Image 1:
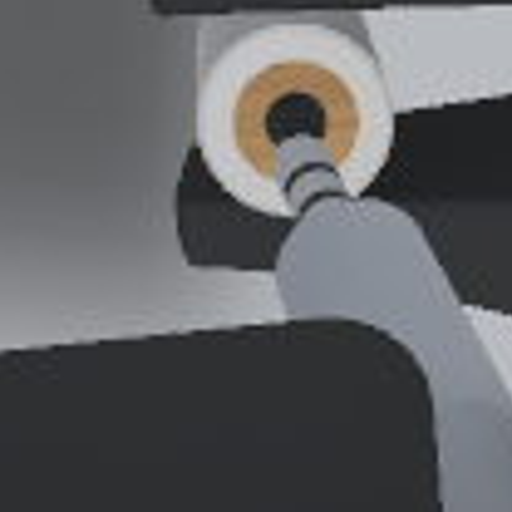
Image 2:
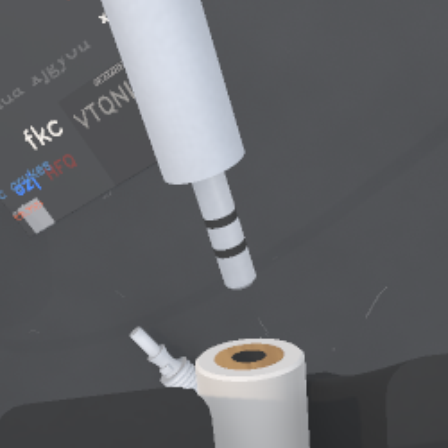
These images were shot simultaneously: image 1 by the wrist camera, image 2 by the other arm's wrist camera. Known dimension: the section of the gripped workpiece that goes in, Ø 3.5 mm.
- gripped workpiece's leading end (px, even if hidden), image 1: (298, 158)
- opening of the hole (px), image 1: (295, 122)
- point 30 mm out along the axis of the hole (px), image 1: (319, 259)
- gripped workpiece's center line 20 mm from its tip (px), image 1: (378, 322)
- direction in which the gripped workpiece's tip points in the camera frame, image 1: [-0.22, -0.52, 0.82]
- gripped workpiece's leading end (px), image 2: (241, 283)
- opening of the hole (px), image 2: (249, 356)
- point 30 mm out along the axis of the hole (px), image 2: (225, 76)
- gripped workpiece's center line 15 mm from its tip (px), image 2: (200, 155)
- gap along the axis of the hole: 8.5 mm
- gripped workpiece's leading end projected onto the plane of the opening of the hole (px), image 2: (247, 355)
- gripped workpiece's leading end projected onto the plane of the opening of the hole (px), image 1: (292, 124)

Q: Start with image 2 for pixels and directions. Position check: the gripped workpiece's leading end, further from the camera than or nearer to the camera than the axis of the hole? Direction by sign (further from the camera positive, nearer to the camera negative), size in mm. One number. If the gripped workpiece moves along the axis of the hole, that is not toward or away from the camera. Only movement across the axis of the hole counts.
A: 0.2

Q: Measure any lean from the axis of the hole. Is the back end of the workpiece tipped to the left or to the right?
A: left

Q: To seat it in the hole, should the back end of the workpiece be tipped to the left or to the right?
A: right

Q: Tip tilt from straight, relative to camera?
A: 10° away from the camera.

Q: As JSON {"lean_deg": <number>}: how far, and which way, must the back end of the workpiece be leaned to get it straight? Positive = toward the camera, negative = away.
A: {"lean_deg": -10}
